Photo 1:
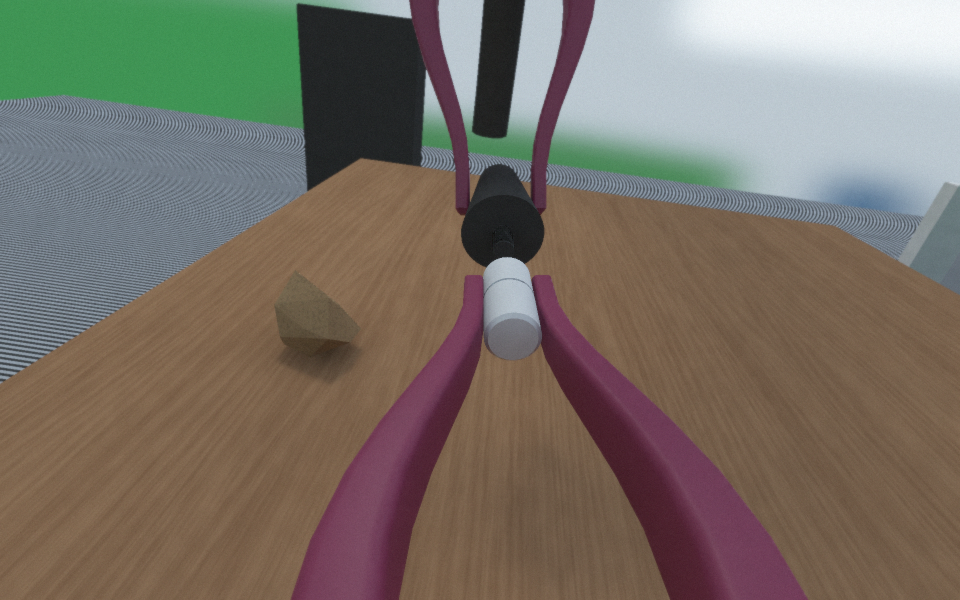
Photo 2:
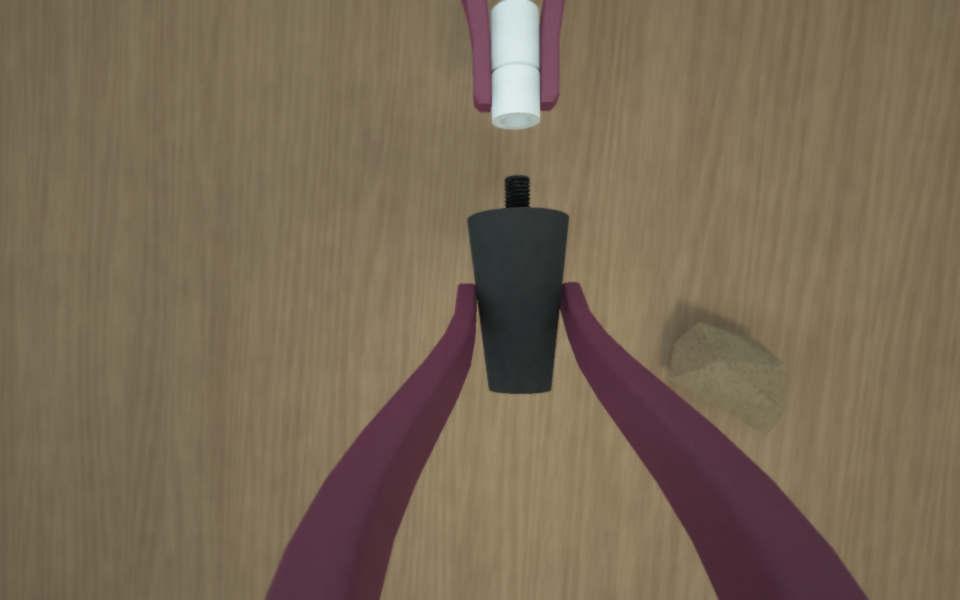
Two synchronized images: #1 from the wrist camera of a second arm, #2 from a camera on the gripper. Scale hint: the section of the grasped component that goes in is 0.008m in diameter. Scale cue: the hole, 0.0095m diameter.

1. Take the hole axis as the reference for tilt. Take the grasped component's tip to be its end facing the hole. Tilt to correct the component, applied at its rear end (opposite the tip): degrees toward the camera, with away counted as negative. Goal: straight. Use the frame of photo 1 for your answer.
-5°

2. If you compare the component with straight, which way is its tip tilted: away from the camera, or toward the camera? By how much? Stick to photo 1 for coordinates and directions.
Away from the camera, 5 degrees

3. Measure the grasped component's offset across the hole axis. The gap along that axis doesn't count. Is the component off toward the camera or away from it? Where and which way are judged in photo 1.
toward

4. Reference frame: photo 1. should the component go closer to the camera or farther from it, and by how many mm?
farther from the camera, 1.5 mm
